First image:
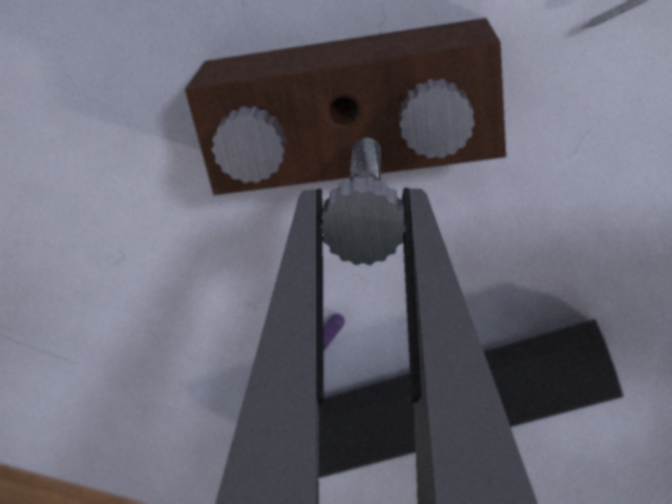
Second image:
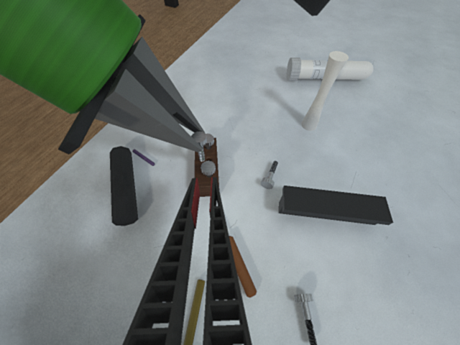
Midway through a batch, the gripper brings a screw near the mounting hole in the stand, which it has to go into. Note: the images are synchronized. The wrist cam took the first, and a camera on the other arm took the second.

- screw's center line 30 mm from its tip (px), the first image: [363, 217]
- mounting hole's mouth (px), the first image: [343, 112]
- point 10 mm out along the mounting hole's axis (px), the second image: [207, 154]
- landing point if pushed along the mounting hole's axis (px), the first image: [366, 138]
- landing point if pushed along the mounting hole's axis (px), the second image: [202, 163]
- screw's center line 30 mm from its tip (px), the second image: [199, 140]
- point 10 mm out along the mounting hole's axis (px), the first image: [341, 129]
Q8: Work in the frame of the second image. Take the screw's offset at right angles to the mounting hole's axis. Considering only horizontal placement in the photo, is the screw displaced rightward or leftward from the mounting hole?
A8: It's displaced leftward.
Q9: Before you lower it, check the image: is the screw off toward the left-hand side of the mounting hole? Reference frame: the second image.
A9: Yes
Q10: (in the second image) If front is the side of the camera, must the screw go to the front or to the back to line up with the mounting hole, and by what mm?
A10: To the back, 3.4 mm.
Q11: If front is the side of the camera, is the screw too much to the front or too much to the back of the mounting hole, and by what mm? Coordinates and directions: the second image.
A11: Too much to the front, 3.4 mm.
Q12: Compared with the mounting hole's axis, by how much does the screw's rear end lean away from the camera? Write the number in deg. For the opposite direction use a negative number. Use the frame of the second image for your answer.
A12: +0.5
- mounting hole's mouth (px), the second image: [208, 159]
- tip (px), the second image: [202, 159]
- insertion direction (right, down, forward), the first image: [0.04, -0.50, 0.86]
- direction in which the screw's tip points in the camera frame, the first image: [0.05, -0.50, 0.86]
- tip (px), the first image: [366, 150]
